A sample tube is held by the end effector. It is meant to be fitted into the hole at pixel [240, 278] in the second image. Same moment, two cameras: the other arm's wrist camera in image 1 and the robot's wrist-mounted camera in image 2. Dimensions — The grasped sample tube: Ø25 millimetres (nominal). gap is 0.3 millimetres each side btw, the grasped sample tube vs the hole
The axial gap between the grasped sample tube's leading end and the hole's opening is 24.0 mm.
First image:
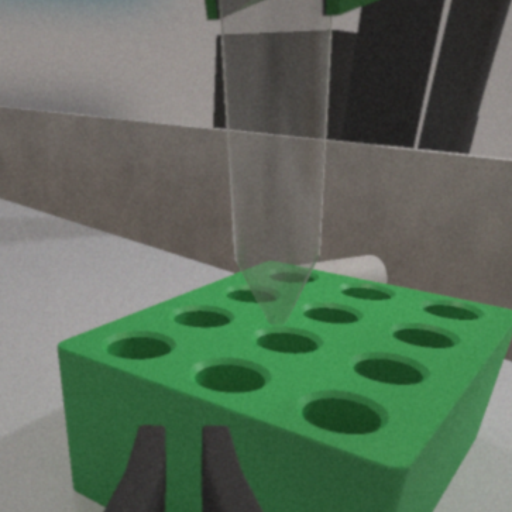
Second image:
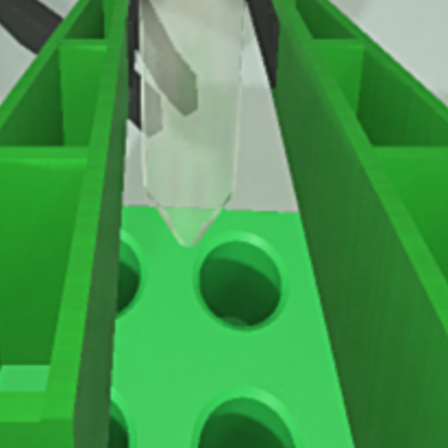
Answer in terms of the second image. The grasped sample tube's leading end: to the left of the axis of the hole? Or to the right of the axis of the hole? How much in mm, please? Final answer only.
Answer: 16.3 mm left
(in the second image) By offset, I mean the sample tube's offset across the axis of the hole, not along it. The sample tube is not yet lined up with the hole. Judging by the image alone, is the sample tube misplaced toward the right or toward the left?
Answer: Toward the left
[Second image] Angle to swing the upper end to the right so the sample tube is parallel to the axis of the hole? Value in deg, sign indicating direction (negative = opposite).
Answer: 2
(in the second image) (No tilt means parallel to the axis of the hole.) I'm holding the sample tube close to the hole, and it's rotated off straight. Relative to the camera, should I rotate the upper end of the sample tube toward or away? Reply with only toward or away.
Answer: toward
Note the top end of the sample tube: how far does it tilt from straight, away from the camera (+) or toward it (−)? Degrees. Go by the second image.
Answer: 14°
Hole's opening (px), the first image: (230, 374)
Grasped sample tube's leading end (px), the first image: (277, 320)
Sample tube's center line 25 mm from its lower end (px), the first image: (276, 245)
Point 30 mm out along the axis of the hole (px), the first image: (235, 291)
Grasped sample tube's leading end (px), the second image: (188, 237)
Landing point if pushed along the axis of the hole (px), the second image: (186, 276)
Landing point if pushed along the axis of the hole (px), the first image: (269, 387)
